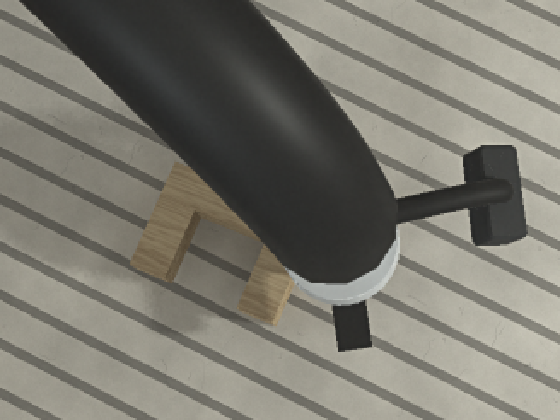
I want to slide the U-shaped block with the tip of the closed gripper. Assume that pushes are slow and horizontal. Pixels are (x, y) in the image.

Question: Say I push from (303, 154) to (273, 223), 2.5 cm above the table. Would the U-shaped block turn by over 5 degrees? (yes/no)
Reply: yes
